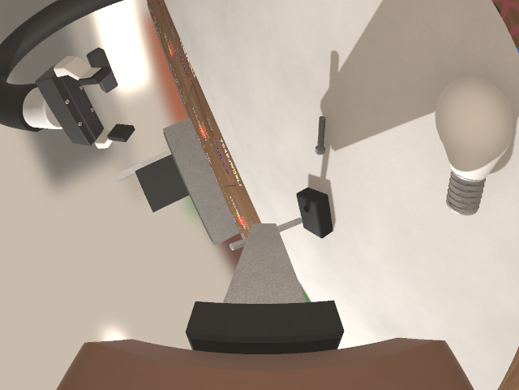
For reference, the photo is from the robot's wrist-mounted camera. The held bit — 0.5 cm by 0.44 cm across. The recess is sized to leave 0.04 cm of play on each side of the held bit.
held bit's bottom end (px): x=300, y=220
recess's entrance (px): x=305, y=209
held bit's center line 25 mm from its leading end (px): x=274, y=230
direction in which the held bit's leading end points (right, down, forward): [0.80, -0.21, 0.56]
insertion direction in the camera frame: [0.84, -0.42, 0.33]
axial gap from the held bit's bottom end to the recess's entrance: 6 mm
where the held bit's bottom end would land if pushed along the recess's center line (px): x=306, y=216
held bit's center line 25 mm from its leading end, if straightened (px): x=272, y=236
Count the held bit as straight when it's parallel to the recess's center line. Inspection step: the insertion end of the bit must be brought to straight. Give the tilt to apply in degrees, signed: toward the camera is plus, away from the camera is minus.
17°
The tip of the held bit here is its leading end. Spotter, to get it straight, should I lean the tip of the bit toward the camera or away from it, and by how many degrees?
Toward the camera, 17°
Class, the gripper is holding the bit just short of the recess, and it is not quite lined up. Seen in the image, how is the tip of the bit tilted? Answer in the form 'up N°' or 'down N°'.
down 7°
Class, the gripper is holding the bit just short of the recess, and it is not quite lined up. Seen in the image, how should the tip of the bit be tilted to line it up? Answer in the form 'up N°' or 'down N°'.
up 7°
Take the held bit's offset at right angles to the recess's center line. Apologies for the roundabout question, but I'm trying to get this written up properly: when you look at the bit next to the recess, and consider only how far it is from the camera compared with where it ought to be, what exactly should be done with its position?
Move it closer to the camera
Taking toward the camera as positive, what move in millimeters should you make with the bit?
5 mm
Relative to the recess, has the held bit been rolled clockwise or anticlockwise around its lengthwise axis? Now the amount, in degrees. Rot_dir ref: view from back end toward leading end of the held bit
Can't tell exactly from this view: probably between 16° clockwise and 54° anticlockwise. A closer look or another angle would help.
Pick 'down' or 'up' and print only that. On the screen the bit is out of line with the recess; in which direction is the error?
down
